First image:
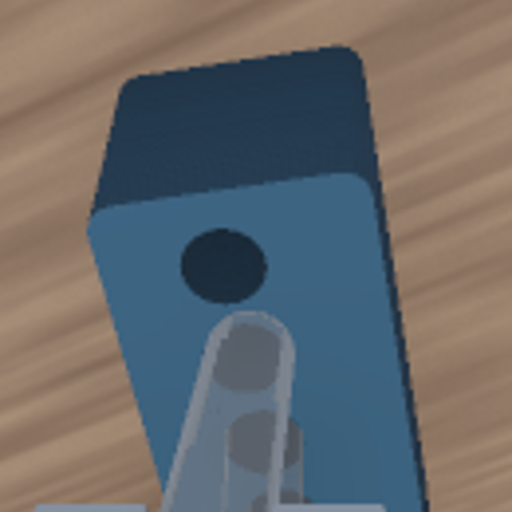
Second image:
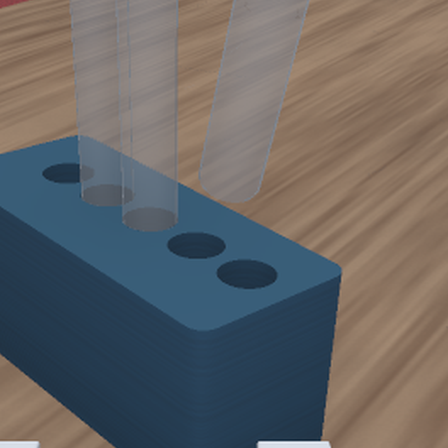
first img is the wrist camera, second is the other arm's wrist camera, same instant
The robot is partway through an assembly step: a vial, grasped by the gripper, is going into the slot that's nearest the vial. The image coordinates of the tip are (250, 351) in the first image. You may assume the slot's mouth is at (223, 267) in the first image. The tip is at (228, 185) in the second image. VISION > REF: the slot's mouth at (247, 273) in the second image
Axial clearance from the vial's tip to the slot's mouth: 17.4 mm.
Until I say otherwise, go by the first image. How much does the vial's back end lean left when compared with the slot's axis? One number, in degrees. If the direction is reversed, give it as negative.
3
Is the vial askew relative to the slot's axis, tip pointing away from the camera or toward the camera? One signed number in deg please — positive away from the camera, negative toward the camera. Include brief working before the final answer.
Tip at (250, 351)
30 mm back along its center line: (232, 447)
If it were straight, that would be at (242, 511)
The difference has a component of 56.4 px toward the camera
At about 7.59 px/mm, that's 56.4 / 7.59 = 7.4 mm
Its back end leans asin(7.4 / 30) = 14° that way, so its tip points away from the camera
=> 14
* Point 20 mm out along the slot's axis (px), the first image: (216, 354)
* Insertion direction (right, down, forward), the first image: [-0.02, -0.62, 0.78]
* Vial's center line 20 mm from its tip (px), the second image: (253, 78)
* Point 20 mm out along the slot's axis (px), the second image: (252, 169)
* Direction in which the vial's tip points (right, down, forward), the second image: [-0.20, 0.65, 0.74]
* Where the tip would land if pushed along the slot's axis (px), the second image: (224, 275)
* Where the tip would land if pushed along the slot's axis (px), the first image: (254, 276)
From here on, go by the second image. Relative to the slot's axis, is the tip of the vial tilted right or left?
Left
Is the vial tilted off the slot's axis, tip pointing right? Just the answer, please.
No
